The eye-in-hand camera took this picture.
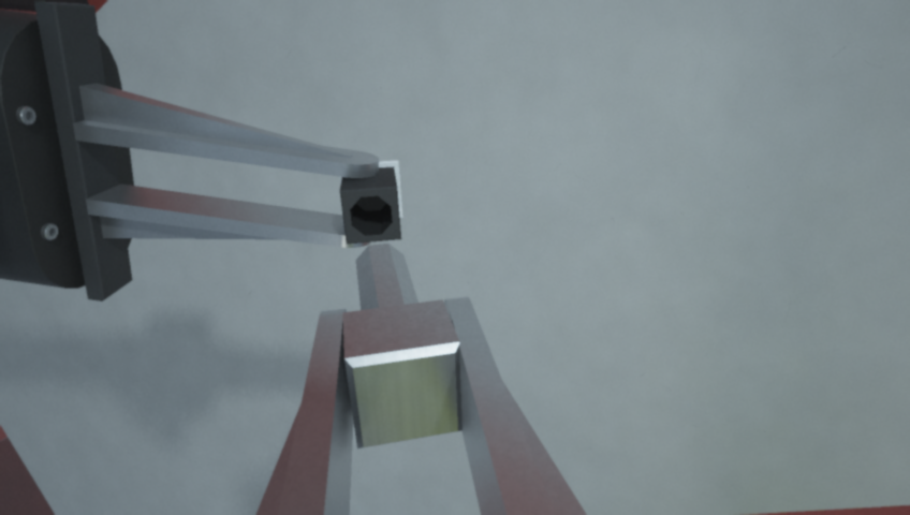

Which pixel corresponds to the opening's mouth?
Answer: [371, 216]
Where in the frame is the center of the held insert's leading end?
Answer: [380, 266]
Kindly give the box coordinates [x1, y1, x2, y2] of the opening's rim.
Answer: [350, 196, 392, 235]
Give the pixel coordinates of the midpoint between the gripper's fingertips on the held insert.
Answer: [397, 328]
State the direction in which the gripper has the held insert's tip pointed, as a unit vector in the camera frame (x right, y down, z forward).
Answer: [-0.19, -0.39, 0.90]
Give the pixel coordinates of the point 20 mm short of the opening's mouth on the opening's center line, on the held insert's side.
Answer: [371, 242]
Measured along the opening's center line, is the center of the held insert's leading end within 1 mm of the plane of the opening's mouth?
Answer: no
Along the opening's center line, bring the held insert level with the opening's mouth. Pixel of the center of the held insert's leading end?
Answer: [378, 223]
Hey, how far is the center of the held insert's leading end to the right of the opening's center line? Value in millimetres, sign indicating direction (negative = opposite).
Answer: +2.0
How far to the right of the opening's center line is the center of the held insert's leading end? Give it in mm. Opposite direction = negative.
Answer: +2.0
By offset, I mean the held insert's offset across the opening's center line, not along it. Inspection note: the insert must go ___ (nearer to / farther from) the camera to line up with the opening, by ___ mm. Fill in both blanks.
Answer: Nearer to, 2.4 mm
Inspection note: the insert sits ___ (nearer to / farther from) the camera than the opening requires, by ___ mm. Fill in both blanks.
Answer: Farther from, 2.4 mm
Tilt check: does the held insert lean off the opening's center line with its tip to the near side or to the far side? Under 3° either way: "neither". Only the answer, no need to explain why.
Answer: neither
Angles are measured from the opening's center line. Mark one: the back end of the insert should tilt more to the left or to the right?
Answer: left
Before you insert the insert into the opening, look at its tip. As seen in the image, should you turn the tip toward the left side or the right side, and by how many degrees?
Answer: The right side, 3.8 degrees
